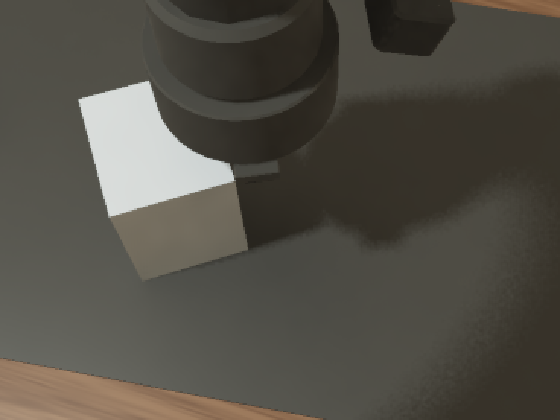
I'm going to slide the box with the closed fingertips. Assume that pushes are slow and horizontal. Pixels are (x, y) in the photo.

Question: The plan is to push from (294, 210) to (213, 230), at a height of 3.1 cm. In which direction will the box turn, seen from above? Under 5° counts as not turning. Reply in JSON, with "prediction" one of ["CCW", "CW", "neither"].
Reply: {"prediction": "CW"}
